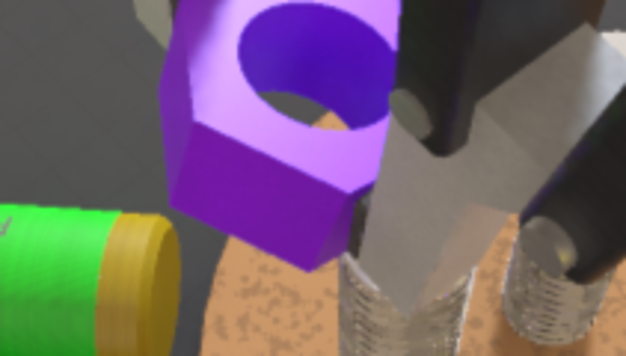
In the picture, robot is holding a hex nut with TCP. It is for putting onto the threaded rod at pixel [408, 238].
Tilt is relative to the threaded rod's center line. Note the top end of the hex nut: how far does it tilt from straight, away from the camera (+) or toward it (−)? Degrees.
6°

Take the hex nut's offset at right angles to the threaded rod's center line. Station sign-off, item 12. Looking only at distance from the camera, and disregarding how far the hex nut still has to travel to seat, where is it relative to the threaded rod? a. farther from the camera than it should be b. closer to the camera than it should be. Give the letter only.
a

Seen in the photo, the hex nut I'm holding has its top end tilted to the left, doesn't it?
No

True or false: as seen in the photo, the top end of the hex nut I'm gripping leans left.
False

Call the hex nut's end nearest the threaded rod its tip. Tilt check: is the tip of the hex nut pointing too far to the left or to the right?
left

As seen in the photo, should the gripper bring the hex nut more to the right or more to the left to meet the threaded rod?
It should bring it more to the right.

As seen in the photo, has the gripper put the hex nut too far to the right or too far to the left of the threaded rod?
It has put it too far to the left.
